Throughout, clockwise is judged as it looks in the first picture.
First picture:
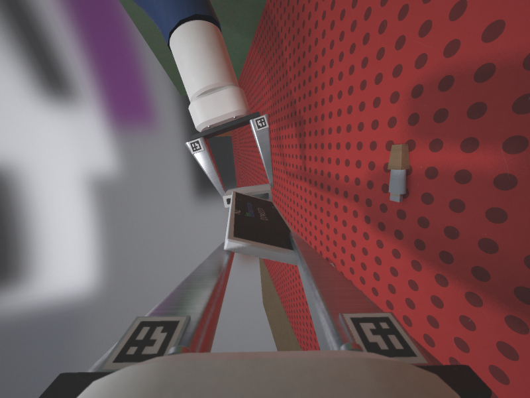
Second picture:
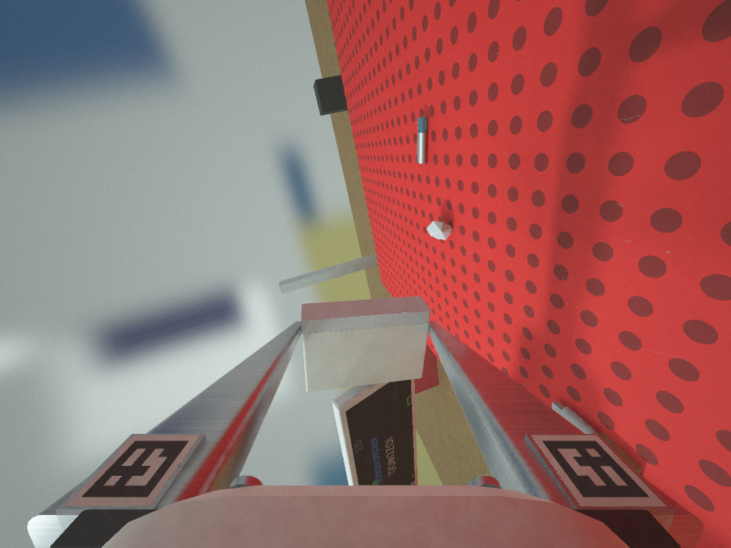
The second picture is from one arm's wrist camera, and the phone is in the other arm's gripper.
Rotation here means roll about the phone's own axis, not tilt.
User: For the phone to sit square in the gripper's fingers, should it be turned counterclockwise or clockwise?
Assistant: counterclockwise

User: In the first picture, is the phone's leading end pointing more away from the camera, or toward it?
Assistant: away
